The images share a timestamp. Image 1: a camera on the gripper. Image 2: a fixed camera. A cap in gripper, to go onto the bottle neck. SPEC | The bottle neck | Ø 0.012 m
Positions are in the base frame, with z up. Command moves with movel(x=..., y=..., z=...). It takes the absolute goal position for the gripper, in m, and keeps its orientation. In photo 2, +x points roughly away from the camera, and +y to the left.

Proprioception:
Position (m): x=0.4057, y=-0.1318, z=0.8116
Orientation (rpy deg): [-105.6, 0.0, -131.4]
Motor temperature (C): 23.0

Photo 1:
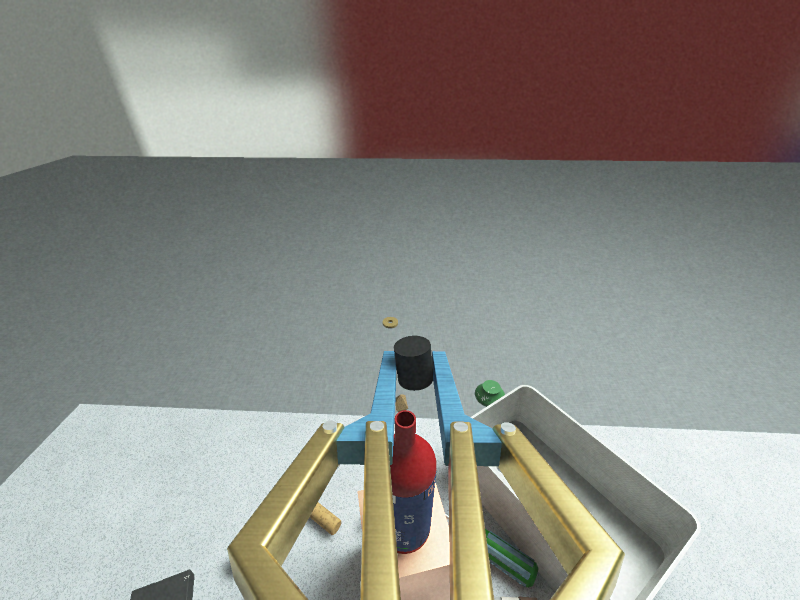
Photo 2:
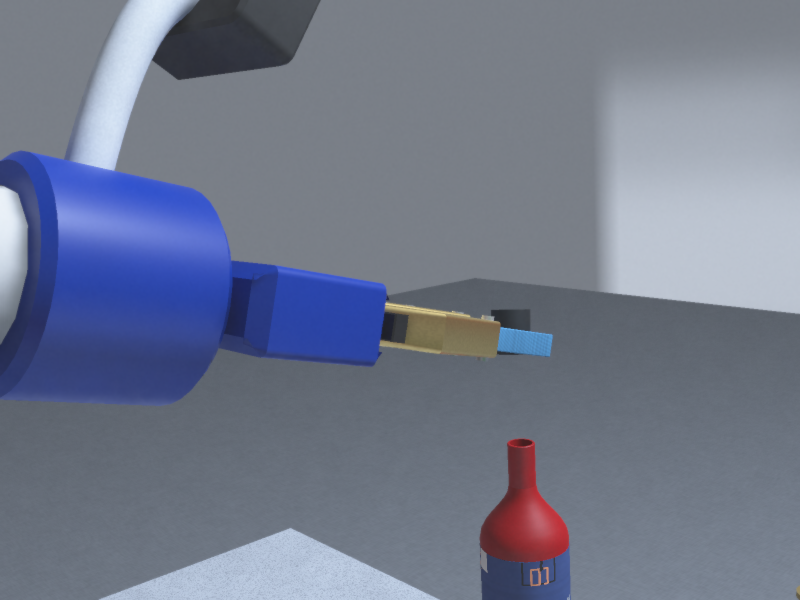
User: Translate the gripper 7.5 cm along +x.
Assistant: movel(x=0.4807, y=-0.1318, z=0.8116)
